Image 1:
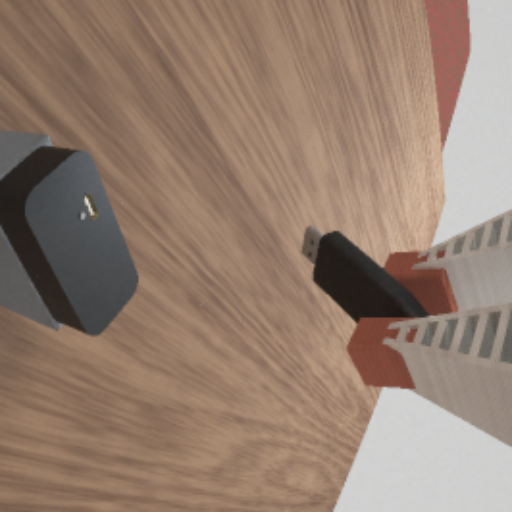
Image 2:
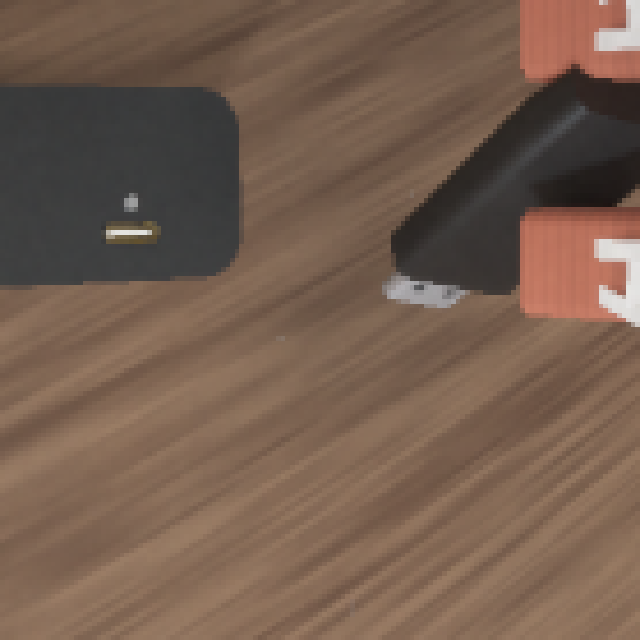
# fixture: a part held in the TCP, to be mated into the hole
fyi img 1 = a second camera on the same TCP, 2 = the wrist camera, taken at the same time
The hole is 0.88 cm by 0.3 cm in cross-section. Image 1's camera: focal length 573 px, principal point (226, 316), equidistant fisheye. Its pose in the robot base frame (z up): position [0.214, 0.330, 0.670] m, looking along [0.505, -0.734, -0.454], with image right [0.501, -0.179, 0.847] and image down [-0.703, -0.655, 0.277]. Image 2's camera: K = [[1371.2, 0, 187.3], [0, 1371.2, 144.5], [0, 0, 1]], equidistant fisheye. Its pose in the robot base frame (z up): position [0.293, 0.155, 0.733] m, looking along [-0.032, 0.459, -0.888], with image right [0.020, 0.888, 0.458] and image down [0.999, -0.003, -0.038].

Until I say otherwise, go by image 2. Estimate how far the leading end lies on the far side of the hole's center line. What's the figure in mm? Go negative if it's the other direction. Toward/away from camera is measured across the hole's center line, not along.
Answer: 1.8
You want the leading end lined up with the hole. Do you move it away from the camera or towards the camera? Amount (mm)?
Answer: towards, 1.8 mm
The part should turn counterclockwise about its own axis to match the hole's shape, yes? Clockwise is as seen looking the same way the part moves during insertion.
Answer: yes
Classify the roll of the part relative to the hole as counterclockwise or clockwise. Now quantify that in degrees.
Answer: clockwise, 14°
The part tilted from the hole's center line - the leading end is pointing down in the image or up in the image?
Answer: down
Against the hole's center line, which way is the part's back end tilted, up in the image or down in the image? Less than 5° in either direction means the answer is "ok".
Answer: up
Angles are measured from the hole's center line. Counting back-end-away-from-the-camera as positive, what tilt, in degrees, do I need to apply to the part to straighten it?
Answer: 6 degrees
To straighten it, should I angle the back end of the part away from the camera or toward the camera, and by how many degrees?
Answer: Away from the camera, 6 degrees
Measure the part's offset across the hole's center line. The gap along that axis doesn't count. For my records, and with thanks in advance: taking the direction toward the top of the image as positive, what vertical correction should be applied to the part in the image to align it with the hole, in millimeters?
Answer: +5.1 mm
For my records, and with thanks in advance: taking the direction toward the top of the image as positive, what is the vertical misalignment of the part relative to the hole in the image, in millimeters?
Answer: -5.1 mm
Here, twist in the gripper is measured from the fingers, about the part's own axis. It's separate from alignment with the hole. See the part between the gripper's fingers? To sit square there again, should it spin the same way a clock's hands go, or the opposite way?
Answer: It should spin the opposite way to a clock's hands, by 13°.
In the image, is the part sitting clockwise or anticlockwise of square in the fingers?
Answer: clockwise
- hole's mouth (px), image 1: (91, 206)
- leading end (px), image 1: (306, 239)
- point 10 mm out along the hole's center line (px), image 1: (116, 212)
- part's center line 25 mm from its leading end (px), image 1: (376, 302)
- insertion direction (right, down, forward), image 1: [-0.85, -0.28, 0.45]
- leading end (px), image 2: (417, 294)
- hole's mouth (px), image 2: (131, 232)
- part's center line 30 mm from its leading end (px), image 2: (581, 145)
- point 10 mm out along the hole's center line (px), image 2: (162, 234)
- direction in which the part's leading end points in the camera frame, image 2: [-0.35, 0.51, 0.78]
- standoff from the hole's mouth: 66.6 mm
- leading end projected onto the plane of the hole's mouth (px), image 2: (140, 268)
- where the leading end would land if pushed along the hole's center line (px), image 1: (100, 192)
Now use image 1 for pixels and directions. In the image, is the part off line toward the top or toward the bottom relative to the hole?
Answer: Toward the top
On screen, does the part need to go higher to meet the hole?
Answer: No
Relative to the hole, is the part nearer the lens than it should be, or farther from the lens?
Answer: Farther
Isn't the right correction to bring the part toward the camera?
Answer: Yes
